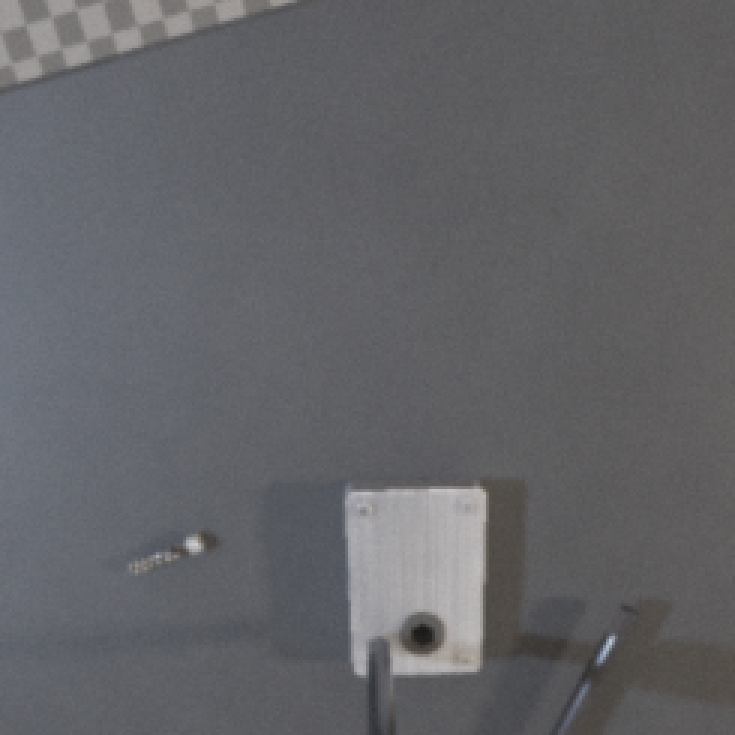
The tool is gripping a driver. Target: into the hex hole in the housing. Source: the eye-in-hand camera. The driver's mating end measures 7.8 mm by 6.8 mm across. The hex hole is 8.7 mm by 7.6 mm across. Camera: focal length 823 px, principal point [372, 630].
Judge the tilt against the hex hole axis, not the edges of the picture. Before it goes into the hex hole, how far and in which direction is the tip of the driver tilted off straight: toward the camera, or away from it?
6° toward the camera
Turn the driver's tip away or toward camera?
away
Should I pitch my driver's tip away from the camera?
Yes.
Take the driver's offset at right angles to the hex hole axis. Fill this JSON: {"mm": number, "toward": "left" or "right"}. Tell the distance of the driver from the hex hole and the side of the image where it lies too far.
{"mm": 14.3, "toward": "left"}
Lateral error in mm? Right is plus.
-14.3 mm
